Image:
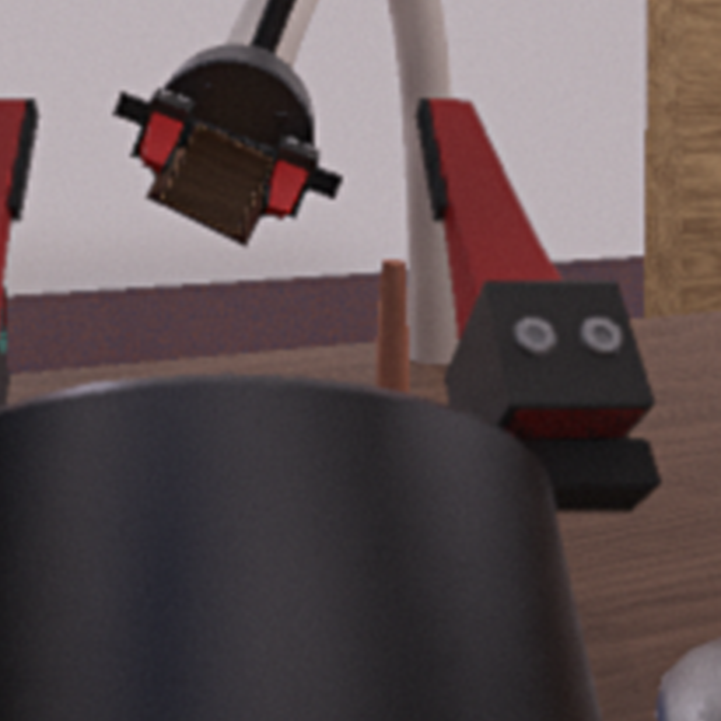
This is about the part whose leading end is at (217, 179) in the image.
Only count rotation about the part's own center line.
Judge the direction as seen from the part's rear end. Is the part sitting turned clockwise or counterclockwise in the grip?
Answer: counterclockwise

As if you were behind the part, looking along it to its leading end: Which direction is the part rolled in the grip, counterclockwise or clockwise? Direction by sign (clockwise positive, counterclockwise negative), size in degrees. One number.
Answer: -5.1

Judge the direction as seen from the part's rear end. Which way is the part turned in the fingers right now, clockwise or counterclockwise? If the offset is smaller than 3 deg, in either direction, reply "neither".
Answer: counterclockwise
